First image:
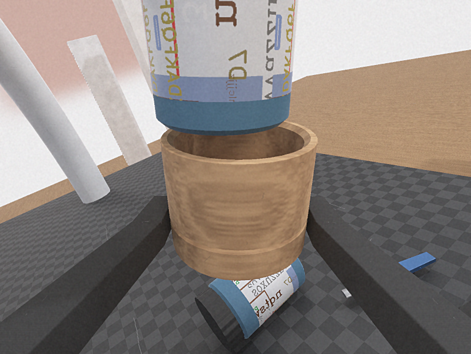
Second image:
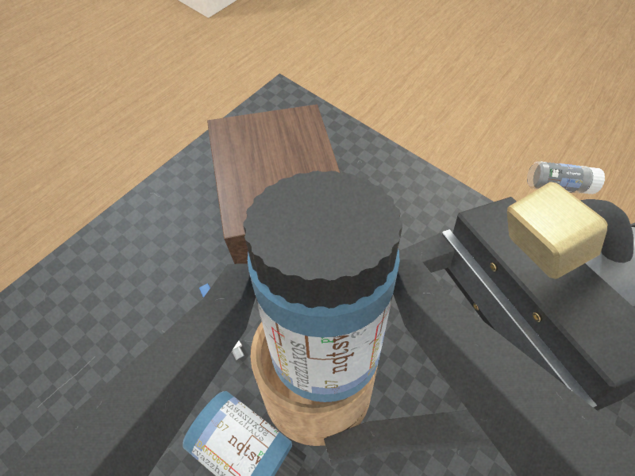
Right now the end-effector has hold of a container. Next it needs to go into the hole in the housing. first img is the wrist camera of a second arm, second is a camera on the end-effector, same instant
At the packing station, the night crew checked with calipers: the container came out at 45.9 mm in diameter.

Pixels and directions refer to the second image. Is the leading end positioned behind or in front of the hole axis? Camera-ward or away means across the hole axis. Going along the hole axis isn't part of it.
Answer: In front
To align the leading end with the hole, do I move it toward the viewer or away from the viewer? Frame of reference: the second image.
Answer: Away
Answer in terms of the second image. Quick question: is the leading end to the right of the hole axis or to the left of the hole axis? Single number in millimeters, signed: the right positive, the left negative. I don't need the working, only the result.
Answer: 5
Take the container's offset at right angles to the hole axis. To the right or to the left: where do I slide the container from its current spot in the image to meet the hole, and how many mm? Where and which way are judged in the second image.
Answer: To the left, 5 mm
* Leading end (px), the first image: [223, 118]
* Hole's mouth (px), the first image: [238, 133]
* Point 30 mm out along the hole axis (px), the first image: [238, 44]
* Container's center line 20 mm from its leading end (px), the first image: [221, 56]
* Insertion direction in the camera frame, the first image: [0.00, 0.90, 0.43]
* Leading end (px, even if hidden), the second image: [325, 348]
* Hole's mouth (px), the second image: [314, 346]
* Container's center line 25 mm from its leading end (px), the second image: [324, 317]
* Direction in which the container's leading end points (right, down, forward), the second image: [0.03, 0.69, 0.72]
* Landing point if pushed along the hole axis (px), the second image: [325, 355]
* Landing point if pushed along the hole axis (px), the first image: [223, 135]
